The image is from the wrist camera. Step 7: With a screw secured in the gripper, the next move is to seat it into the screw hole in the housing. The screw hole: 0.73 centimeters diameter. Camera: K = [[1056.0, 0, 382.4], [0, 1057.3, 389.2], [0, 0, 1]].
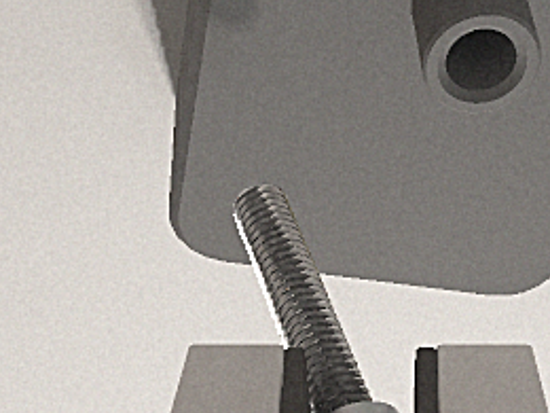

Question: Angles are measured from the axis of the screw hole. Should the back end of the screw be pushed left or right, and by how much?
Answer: Left, 14.6°
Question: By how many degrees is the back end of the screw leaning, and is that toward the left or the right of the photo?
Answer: 14.6°, toward the right.
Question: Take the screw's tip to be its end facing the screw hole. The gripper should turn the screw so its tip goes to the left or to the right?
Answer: So the tip goes to the right.
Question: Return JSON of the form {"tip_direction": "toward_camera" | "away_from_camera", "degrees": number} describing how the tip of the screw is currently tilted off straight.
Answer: {"tip_direction": "toward_camera", "degrees": 2.2}
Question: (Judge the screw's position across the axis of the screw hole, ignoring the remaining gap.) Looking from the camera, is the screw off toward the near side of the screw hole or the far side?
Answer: Far side
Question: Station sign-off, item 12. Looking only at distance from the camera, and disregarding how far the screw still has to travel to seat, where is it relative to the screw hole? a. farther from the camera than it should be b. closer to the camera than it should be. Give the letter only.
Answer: a
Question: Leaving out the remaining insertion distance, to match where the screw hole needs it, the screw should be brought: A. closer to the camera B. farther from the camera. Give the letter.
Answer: A
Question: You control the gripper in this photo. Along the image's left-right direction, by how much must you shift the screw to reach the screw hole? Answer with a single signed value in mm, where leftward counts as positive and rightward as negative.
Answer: -24.6 mm
